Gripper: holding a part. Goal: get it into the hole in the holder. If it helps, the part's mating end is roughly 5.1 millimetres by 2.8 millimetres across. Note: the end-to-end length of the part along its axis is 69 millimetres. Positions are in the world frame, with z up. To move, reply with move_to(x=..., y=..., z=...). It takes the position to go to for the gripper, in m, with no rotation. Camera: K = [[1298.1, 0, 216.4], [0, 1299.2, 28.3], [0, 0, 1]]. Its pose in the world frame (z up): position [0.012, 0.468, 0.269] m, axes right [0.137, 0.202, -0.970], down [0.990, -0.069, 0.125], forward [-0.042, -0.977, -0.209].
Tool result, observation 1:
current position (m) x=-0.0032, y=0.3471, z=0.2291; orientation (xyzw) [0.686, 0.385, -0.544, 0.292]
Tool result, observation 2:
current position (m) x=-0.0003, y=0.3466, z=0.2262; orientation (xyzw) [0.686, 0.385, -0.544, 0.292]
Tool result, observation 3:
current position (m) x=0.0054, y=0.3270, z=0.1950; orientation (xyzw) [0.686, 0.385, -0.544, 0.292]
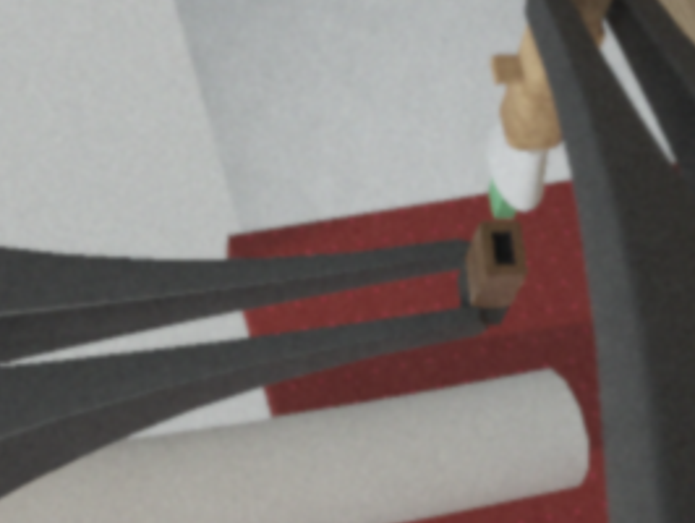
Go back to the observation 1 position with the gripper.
move_to(x=-0.0032, y=0.3471, z=0.2291)
